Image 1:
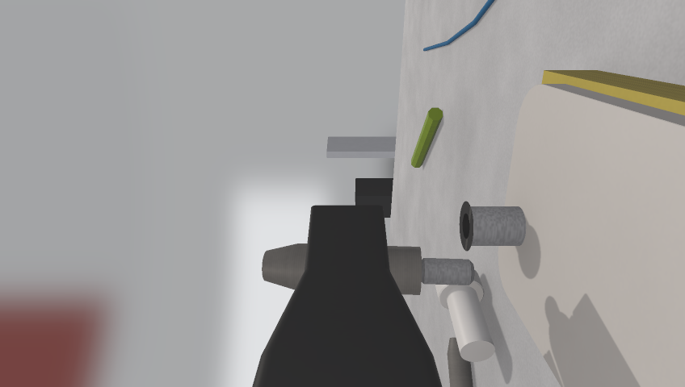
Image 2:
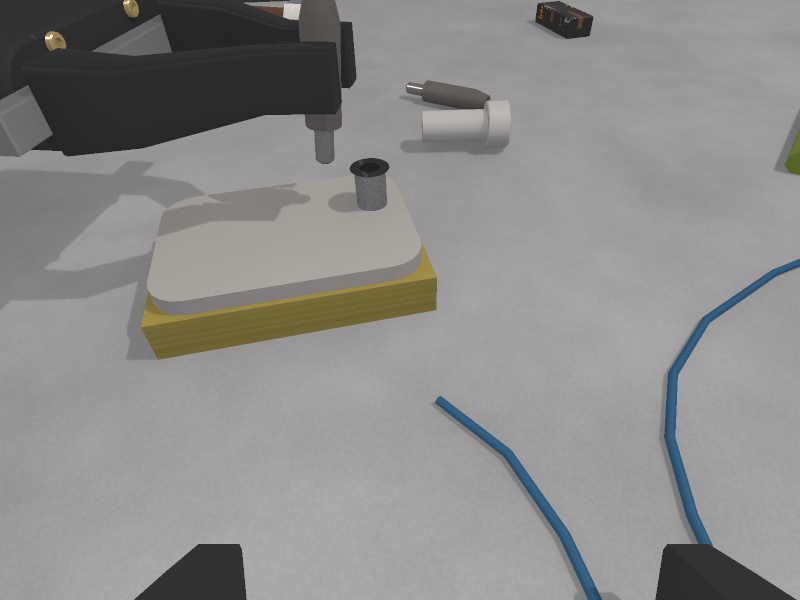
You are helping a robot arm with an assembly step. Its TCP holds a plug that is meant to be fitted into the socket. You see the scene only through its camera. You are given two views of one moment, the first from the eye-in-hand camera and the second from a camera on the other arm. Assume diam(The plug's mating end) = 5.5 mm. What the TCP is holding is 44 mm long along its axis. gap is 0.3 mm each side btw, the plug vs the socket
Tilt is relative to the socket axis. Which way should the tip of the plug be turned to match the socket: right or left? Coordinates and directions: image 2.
Right
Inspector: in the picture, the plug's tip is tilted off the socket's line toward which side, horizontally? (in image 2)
Left
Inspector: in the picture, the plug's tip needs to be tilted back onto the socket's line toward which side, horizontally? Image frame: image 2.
Right
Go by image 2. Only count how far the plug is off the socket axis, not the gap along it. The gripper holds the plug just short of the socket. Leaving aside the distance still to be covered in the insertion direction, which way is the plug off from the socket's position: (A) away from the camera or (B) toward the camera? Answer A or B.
A
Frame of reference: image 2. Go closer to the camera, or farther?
Closer.
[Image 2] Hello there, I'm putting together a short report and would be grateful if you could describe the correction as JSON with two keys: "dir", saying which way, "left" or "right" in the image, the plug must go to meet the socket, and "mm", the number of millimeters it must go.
{"dir": "right", "mm": 13}
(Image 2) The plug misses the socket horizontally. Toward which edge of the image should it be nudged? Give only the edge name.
right
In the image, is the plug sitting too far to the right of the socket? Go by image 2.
No
